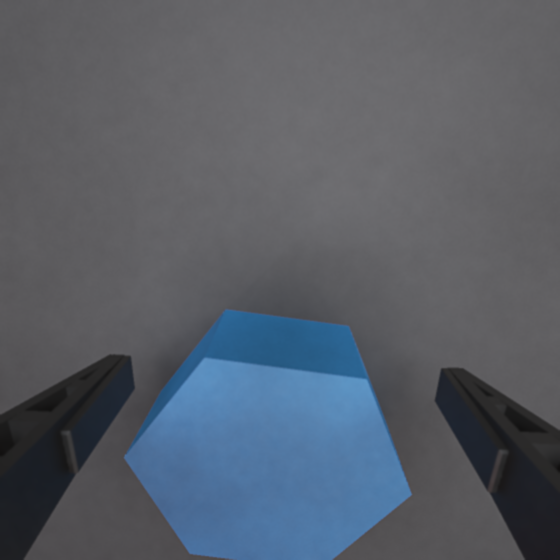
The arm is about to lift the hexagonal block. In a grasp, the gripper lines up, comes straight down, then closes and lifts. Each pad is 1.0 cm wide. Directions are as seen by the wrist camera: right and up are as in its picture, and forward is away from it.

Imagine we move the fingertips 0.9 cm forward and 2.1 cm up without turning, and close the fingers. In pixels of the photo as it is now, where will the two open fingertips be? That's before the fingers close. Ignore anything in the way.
[146, 284] and [420, 293]

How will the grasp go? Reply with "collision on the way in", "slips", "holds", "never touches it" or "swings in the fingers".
never touches it

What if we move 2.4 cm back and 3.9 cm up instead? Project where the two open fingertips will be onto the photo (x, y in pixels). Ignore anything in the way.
[80, 189] and [496, 201]

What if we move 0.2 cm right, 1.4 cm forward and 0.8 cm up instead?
[159, 330] and [422, 339]

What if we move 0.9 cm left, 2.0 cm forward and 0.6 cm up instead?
[131, 335] and [378, 344]

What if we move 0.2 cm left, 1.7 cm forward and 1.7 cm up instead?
[149, 300] and [403, 309]
